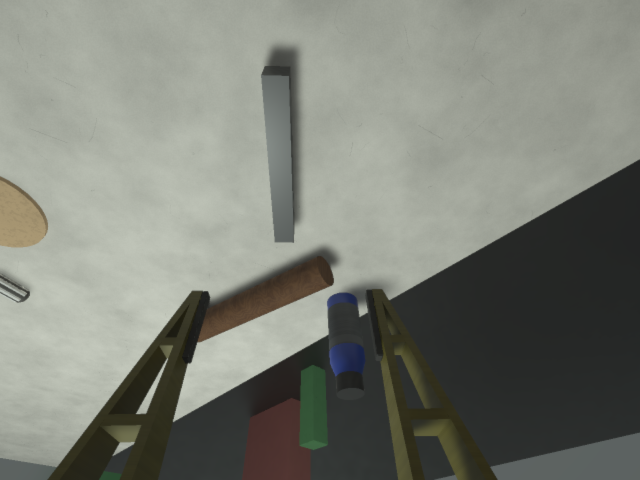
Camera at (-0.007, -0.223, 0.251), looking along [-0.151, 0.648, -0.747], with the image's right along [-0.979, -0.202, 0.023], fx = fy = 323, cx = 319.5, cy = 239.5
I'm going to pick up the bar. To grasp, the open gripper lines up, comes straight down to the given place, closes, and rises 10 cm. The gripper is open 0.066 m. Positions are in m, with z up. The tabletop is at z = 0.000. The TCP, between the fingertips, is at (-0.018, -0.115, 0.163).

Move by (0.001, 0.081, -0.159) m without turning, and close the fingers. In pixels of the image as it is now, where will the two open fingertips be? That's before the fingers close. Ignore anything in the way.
(248, 215) and (318, 214)

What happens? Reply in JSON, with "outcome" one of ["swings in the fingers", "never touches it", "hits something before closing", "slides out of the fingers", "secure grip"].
{"outcome": "secure grip"}
